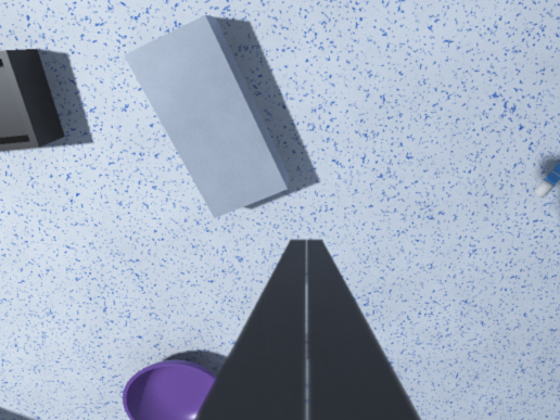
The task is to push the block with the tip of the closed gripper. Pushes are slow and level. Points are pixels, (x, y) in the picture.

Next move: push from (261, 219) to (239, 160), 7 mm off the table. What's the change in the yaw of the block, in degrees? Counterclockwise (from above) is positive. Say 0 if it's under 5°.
0
